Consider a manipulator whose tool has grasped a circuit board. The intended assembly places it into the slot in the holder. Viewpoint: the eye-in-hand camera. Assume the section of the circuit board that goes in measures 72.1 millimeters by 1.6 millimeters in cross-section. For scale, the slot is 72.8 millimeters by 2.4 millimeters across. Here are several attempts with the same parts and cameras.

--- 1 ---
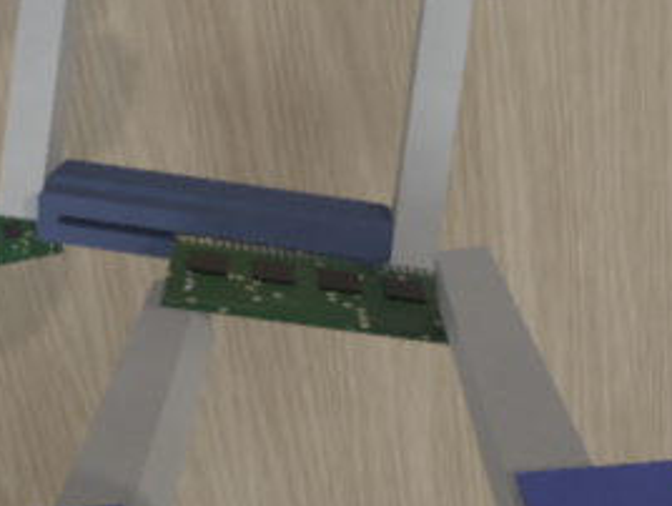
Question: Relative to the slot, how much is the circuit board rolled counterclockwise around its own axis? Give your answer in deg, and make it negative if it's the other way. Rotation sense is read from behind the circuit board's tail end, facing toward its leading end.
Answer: -2
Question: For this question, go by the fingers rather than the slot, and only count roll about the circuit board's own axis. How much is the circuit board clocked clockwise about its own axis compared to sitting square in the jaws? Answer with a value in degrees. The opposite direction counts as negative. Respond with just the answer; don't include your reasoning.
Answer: +17
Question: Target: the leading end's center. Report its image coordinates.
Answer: (332, 258)
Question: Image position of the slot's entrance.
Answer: (210, 241)
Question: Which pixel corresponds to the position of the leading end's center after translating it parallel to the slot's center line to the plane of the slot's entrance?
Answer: (332, 252)

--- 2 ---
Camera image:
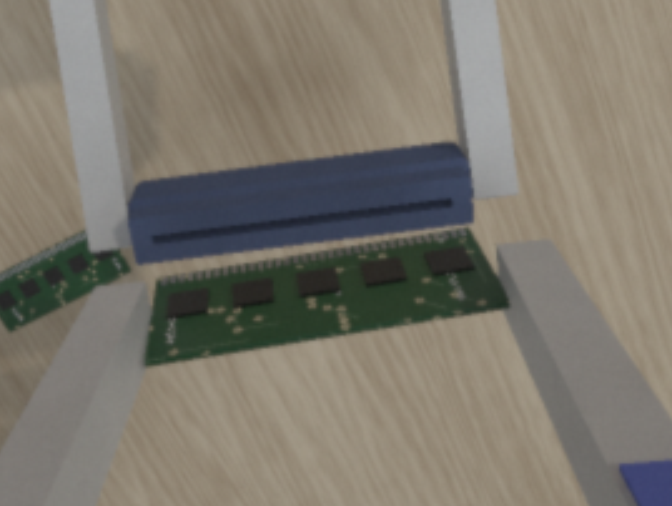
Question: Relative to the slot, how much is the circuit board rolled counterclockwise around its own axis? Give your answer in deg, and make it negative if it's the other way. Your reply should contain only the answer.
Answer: +1
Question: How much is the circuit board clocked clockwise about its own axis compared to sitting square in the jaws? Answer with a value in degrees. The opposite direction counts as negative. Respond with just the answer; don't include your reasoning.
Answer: -1
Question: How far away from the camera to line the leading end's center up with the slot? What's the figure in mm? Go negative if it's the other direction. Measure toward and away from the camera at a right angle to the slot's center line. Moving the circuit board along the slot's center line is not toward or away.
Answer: -3.1
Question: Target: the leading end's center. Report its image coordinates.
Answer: (312, 255)
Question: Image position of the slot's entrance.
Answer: (300, 221)
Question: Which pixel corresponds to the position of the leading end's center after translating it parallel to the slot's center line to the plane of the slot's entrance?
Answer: (310, 232)

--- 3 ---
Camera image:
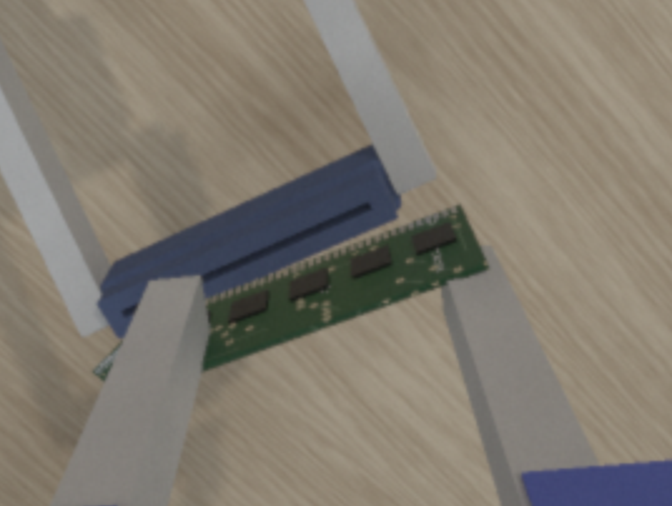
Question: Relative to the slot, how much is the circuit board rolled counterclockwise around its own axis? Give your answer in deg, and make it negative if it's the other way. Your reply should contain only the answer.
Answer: -4
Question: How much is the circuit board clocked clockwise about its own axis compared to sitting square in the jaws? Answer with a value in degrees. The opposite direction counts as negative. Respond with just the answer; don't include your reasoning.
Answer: -15
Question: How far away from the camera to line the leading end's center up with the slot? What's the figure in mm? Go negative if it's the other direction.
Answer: +13.8
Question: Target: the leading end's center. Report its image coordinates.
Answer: (312, 262)
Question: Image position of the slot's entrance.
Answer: (242, 261)
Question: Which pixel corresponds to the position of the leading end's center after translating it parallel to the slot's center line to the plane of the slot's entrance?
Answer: (314, 224)

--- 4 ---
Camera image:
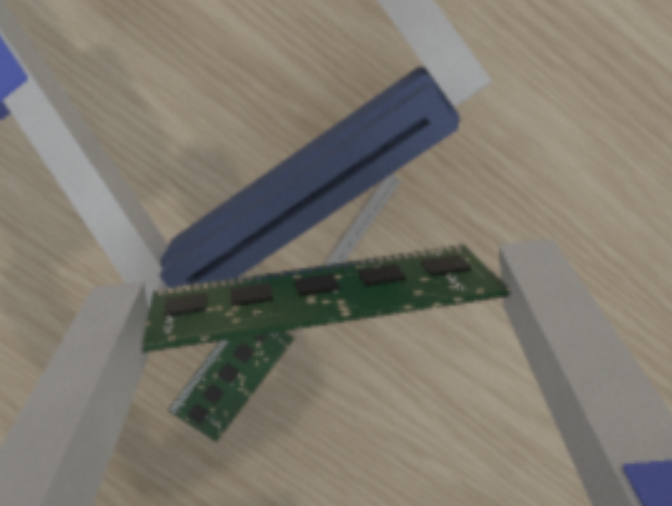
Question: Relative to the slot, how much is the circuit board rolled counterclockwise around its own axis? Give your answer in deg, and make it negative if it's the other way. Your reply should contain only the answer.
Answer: -29
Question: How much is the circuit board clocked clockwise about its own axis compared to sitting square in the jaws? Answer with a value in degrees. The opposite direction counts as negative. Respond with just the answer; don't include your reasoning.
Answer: 0
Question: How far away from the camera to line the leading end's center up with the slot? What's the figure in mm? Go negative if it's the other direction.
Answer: -10.1
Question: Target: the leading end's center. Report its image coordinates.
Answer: (309, 270)
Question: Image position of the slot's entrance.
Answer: (303, 204)
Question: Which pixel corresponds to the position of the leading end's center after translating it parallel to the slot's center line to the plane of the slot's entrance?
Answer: (312, 243)

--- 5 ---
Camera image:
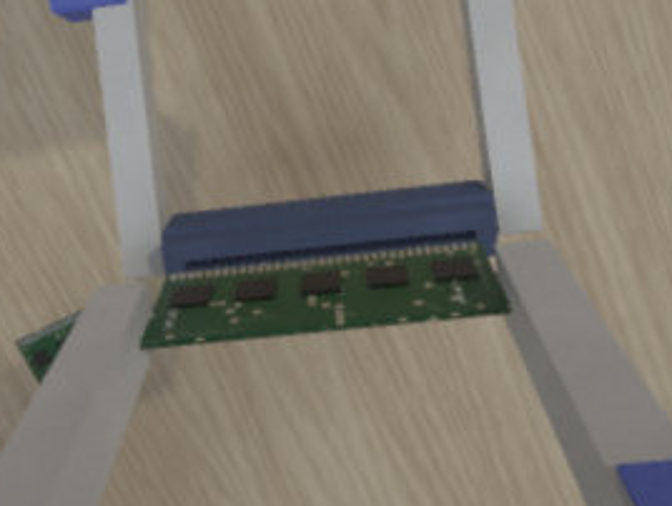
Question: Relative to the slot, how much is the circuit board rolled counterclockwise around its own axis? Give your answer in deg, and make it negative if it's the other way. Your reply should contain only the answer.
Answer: 0
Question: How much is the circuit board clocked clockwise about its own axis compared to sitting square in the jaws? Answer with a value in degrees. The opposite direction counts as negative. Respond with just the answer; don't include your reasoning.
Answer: 0
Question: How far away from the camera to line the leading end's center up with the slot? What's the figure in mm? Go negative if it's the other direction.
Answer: +3.0
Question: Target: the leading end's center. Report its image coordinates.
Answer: (321, 261)
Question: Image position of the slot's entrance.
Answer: (327, 250)
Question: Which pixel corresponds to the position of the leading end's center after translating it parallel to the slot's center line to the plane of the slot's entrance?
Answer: (321, 239)

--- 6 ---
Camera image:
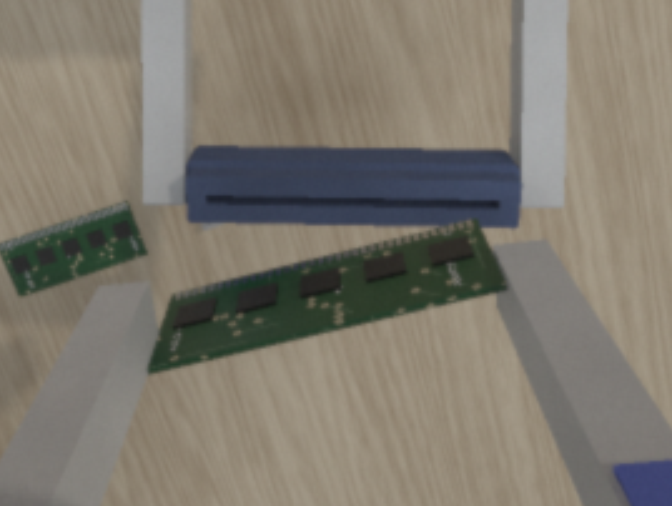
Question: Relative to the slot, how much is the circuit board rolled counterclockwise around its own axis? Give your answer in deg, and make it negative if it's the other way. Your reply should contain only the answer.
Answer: +16
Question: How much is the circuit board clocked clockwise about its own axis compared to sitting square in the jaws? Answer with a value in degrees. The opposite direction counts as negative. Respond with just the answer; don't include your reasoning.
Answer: -9
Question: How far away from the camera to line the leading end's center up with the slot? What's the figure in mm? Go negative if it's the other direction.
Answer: -6.0
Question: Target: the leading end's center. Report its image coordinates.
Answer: (321, 259)
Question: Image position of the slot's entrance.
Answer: (351, 202)
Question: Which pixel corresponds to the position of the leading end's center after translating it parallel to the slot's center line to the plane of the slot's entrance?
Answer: (321, 226)
